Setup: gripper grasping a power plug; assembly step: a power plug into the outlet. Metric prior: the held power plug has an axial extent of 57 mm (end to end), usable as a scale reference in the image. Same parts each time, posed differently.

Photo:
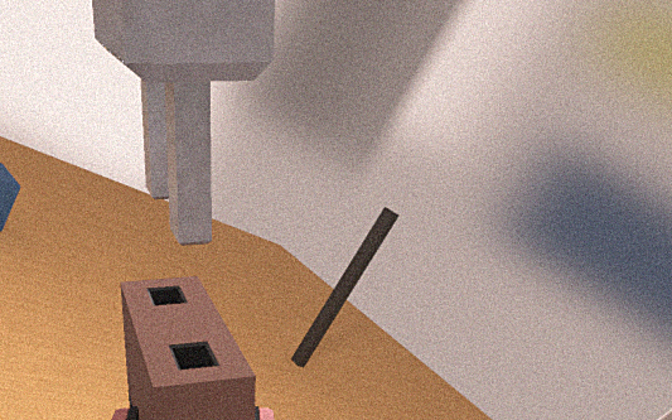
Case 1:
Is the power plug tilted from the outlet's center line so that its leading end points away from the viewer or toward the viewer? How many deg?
0 degrees

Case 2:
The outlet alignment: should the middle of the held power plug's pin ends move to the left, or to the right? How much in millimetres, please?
0 mm
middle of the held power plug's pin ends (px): x=175, y=214
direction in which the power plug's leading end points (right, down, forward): [-0.01, 0.88, 0.47]

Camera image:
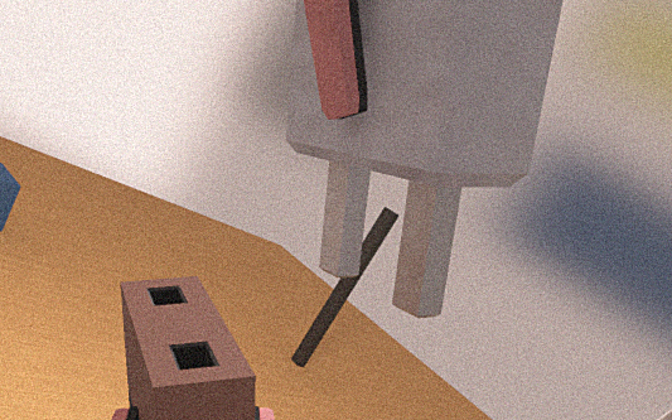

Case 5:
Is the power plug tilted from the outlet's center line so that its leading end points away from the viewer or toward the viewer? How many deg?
6 degrees toward

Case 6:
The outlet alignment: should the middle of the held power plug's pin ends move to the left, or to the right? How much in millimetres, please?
29 mm left
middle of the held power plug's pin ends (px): x=373, y=291
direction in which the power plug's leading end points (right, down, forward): [-0.05, 0.92, 0.38]

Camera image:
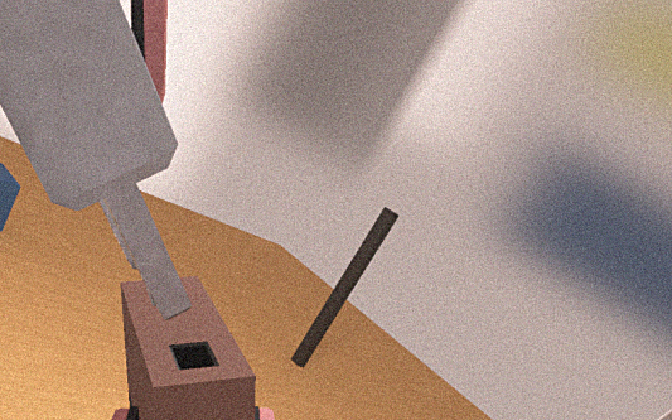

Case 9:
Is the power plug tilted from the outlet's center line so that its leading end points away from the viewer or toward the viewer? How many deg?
3 degrees away

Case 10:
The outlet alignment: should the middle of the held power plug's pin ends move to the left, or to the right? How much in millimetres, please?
3 mm right
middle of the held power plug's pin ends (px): x=156, y=281
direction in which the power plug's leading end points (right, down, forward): [0.35, 0.79, 0.51]

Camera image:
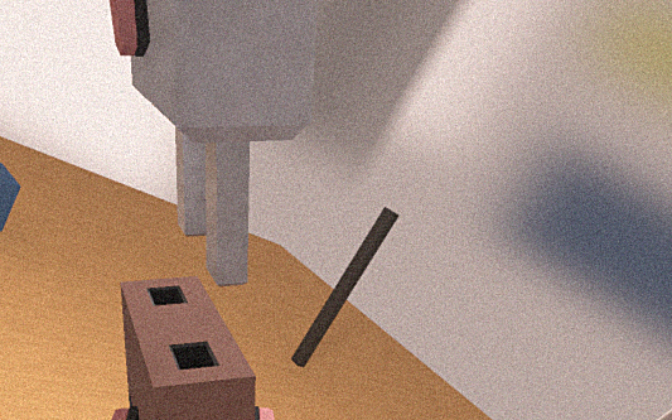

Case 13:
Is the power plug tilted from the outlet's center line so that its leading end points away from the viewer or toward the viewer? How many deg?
0 degrees

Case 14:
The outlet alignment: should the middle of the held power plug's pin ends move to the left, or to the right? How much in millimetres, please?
5 mm left
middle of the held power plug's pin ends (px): x=208, y=253
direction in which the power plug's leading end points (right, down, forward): [-0.01, 0.88, 0.47]

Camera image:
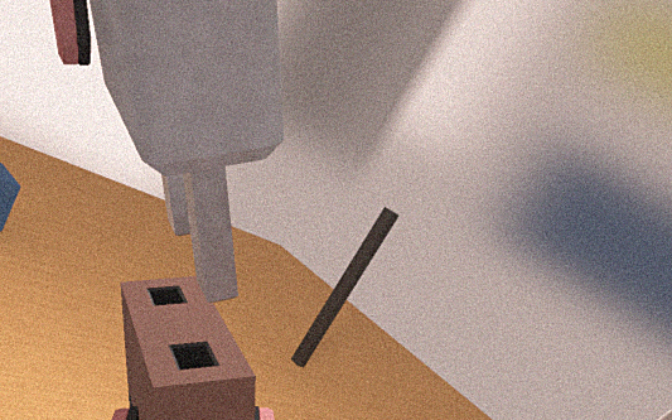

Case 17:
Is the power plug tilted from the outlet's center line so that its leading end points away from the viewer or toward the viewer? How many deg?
6 degrees away

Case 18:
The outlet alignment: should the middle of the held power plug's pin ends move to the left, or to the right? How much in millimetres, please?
3 mm left
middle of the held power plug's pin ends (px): x=199, y=257
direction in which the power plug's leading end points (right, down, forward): [0.09, 0.82, 0.57]

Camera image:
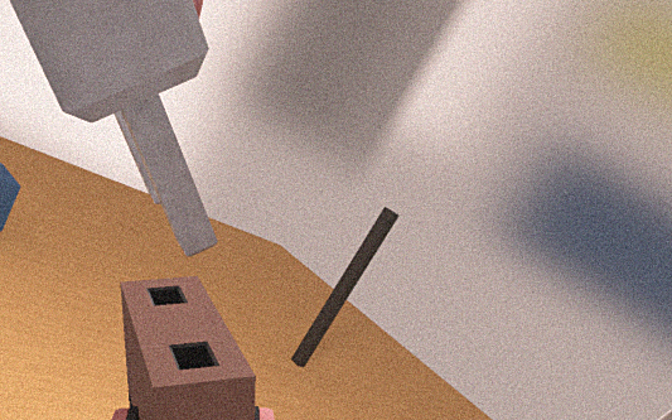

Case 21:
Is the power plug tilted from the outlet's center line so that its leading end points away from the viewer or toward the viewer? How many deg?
5 degrees away

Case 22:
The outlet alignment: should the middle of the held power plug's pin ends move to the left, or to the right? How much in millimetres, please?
1 mm left
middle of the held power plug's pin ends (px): x=180, y=217
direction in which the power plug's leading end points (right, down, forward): [0.33, 0.77, 0.54]

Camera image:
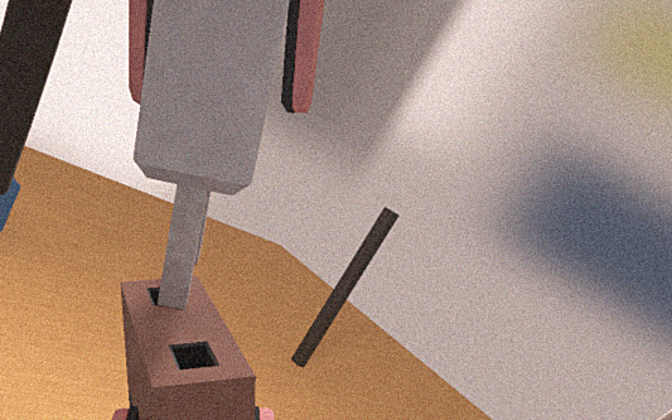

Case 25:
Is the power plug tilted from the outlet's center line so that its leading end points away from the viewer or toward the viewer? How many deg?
1 degree toward

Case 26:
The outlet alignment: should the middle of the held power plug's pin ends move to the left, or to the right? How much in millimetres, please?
0 mm
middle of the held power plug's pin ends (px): x=180, y=279
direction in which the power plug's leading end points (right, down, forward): [-0.20, 0.88, 0.43]
